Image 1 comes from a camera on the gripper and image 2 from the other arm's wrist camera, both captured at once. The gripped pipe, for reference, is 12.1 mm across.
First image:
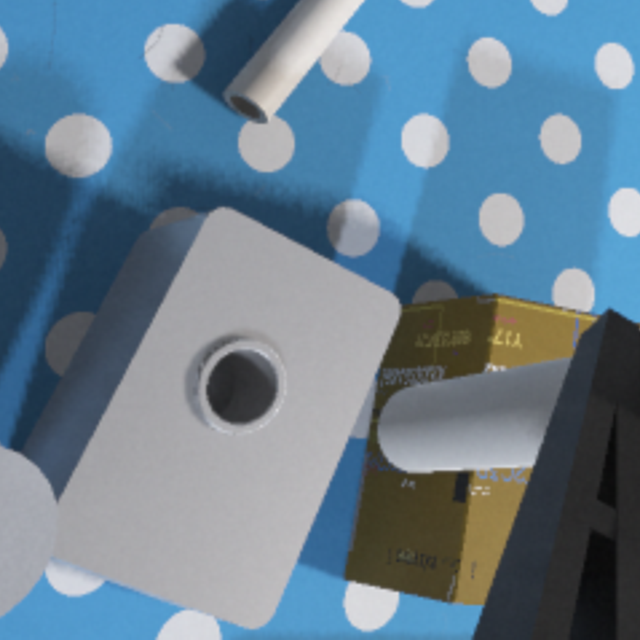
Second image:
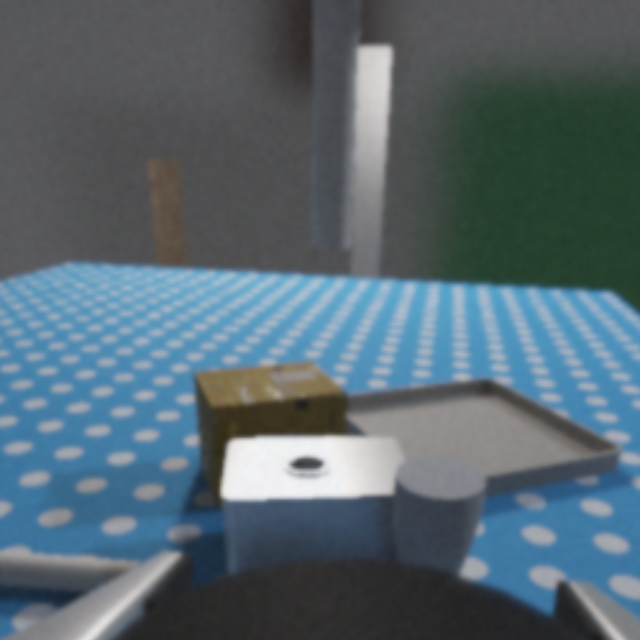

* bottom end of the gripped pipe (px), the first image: (417, 428)
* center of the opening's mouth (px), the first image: (242, 386)
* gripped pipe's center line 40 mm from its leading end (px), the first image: (539, 414)
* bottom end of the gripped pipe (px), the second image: (331, 245)
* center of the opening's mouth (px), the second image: (306, 463)
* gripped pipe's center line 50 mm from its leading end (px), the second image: (335, 57)
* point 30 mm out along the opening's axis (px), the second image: (306, 386)
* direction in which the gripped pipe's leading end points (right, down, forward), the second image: [-0.03, 0.84, 0.54]
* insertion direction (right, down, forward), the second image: [-0.02, 0.90, 0.43]
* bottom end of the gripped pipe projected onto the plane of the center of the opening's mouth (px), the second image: (327, 463)
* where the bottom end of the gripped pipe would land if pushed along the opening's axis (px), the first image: (223, 424)
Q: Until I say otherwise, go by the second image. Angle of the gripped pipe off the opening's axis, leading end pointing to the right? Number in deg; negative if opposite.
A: 0
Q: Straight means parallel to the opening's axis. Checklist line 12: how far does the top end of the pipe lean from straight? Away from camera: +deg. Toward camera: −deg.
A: -7°
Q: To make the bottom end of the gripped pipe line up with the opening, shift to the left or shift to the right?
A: left
